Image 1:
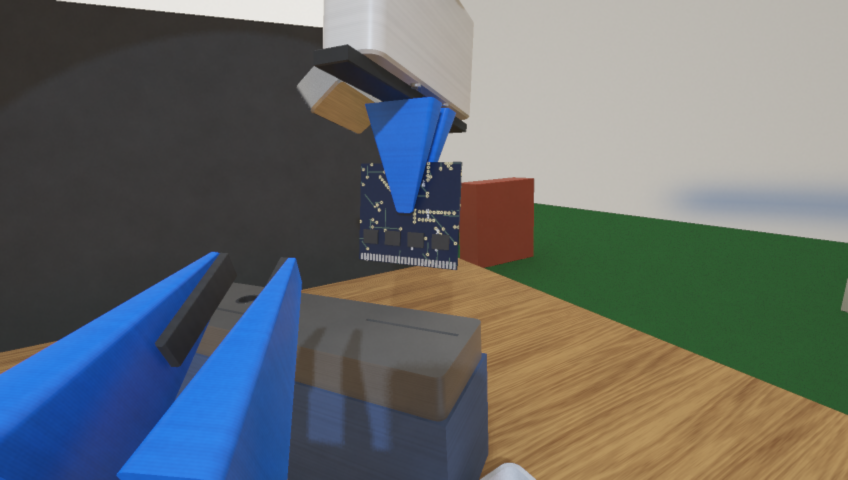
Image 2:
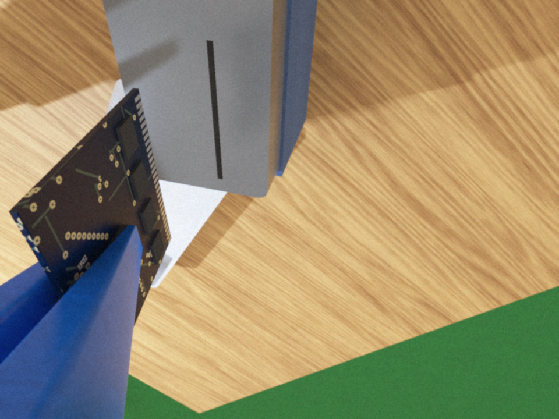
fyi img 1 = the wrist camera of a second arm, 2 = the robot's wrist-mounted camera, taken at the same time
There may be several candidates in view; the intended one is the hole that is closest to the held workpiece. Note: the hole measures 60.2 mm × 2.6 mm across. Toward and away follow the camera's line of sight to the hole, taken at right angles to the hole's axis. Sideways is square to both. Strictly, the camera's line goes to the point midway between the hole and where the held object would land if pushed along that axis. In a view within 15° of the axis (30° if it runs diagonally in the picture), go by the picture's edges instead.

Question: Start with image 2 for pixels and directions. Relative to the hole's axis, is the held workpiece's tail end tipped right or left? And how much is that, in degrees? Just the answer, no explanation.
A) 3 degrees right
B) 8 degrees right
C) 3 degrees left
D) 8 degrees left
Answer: B
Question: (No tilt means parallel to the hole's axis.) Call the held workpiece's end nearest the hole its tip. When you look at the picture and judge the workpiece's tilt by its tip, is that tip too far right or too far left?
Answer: The tip is too far left.
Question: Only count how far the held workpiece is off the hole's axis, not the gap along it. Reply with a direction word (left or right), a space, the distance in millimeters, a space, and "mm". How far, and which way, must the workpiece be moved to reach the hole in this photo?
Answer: right 2.2 mm
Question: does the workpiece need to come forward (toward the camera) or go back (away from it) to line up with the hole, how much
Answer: forward, 6.5 mm
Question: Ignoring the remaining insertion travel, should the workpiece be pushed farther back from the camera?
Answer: No.
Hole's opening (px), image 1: (409, 326)
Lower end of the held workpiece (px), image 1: (405, 264)
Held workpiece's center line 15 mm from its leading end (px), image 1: (406, 236)
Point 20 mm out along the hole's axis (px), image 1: (407, 294)
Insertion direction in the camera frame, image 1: [0.05, 0.97, 0.23]
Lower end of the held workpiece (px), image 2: (155, 174)
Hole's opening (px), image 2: (215, 118)
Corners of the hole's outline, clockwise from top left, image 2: (206, 40), (213, 40), (222, 179), (217, 178)
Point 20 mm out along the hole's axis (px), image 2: (195, 140)
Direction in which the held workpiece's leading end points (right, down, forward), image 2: [0.06, -0.64, 0.76]
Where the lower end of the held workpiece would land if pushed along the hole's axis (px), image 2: (202, 124)
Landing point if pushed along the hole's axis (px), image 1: (410, 332)
